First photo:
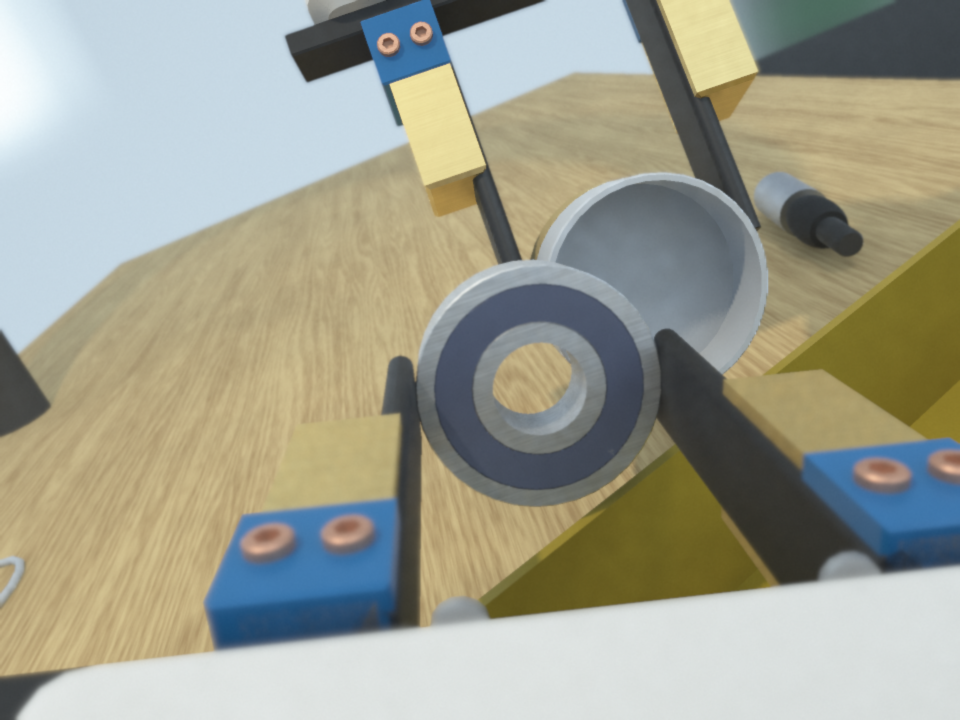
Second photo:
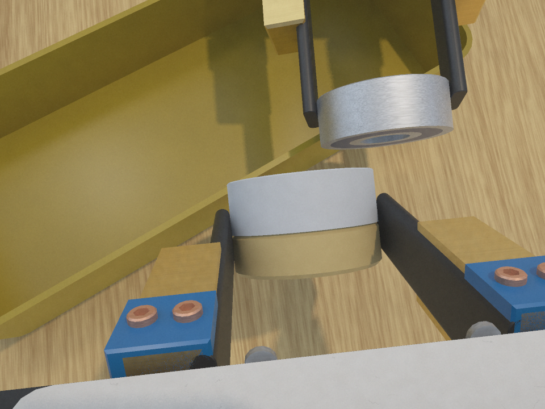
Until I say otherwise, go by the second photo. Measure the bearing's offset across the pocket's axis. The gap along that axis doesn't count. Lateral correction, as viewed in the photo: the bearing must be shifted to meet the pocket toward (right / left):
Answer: Left
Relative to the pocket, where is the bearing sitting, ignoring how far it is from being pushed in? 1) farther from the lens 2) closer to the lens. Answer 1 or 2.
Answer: 1
